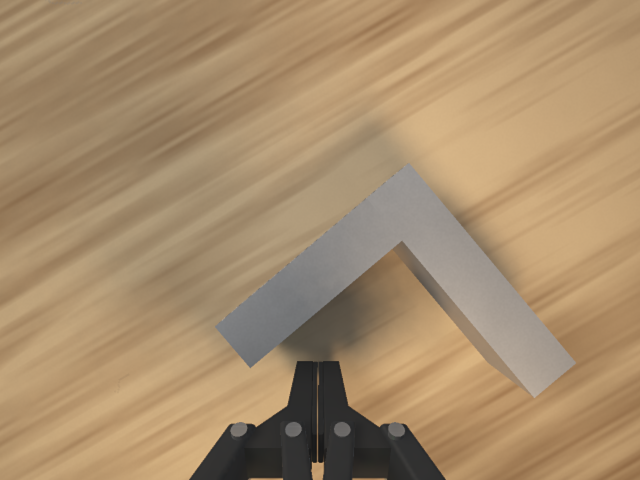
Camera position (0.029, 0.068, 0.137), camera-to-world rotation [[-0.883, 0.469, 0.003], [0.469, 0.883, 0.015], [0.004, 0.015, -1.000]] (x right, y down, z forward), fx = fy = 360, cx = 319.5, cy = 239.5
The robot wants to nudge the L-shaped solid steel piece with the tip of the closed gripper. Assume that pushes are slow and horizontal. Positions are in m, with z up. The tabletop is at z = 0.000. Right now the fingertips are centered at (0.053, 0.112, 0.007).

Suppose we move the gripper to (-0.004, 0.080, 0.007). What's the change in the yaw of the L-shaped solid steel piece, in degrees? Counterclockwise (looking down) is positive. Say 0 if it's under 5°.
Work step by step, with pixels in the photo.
The push goes from (318, 374) to (415, 222).
In the photo, it goes mostly up.
The center of mass is at (391, 276). Projected to the push's height, it's at (386, 273).
The push's line passes through the center of mass.
Pushing up, through the center of mass, slides it with almost no turn.
Answer: 0
